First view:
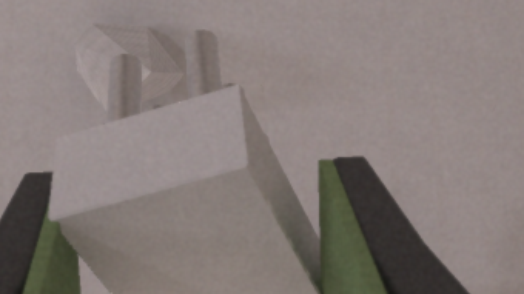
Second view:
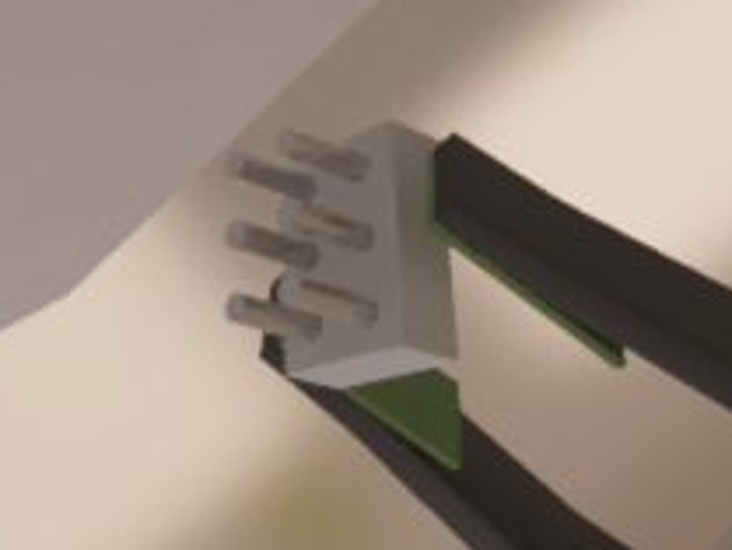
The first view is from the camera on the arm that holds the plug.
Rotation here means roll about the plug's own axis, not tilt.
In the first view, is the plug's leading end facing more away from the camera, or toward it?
away

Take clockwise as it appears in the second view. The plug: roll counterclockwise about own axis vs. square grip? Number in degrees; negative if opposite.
-19

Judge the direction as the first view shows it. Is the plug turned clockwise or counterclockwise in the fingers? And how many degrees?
19° counterclockwise
